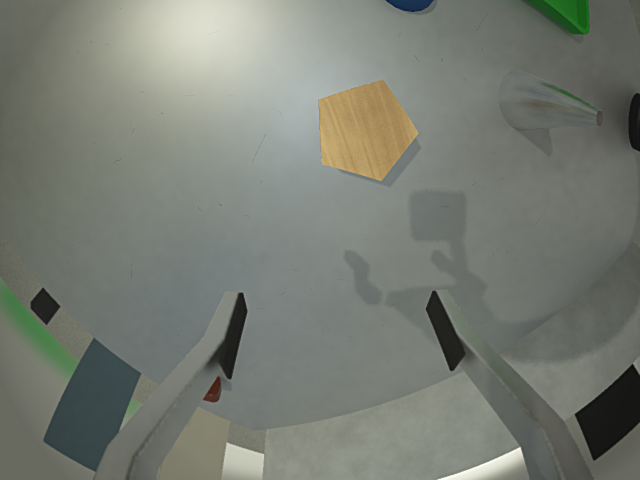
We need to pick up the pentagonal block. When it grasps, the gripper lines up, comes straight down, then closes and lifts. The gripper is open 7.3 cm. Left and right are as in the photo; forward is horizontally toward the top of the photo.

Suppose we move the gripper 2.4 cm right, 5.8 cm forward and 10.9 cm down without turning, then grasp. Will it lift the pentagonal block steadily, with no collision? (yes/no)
yes

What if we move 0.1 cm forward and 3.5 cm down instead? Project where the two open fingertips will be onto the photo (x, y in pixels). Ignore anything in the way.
(260, 249) and (405, 250)

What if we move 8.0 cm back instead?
(273, 390) and (390, 387)

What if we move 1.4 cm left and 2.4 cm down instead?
(229, 263) and (384, 265)

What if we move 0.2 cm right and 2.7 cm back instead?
(260, 342) and (415, 339)
